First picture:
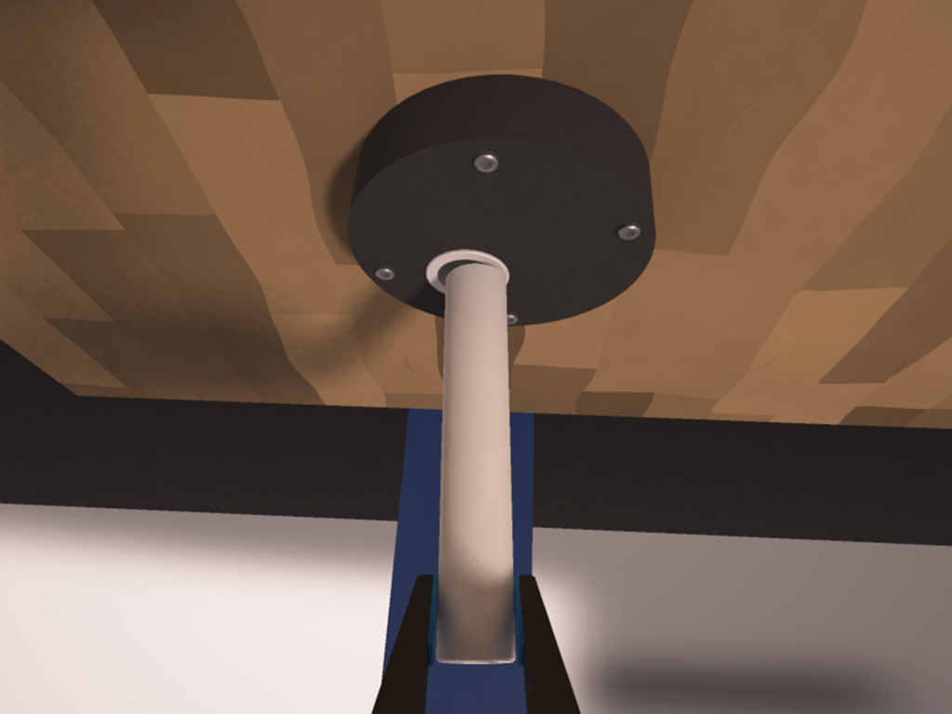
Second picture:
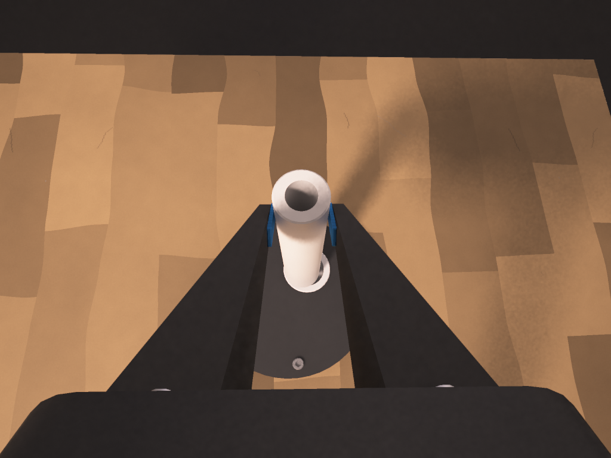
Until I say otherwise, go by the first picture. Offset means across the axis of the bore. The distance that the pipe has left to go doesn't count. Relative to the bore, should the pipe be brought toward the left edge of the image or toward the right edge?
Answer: It should be brought toward the left edge.

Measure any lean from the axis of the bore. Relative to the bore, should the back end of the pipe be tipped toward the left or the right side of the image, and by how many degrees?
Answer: Toward the left side, 3 degrees

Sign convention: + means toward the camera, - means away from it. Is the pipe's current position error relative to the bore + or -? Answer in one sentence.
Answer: The error is +.

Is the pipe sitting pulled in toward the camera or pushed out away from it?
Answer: Pulled in toward the camera, 1.9 mm.
